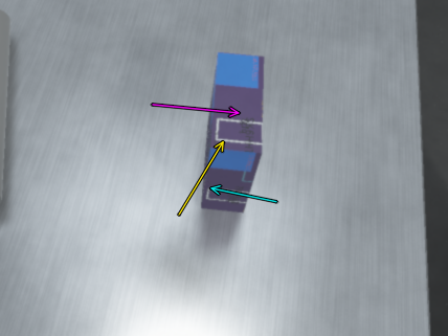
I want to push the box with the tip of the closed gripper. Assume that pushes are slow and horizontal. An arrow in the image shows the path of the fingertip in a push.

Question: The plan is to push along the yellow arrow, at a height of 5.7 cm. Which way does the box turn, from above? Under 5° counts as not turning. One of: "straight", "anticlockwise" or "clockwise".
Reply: straight

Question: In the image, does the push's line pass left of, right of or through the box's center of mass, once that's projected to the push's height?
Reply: Through it

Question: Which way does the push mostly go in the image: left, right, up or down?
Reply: up
